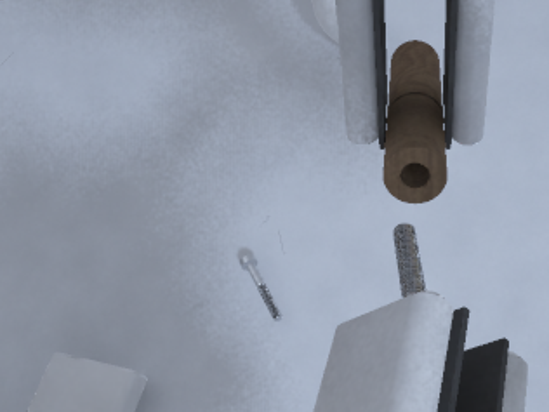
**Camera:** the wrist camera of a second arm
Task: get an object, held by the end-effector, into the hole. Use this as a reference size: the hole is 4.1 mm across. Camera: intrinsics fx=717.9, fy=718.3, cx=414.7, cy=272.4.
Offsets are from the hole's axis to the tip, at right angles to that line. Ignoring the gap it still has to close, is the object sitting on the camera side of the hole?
No
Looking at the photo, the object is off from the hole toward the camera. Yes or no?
No
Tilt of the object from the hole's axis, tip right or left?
Left
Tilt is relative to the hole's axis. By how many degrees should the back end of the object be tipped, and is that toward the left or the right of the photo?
6°, toward the left.
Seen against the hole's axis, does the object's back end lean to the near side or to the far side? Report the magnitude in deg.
1° to the far side
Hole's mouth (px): (415, 176)
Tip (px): (404, 231)
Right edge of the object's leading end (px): (415, 231)
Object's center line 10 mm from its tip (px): (411, 280)
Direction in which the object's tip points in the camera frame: [-0.11, -0.62, 0.77]
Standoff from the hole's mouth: 0.0106 m
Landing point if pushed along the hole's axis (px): (404, 189)
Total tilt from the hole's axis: 6°
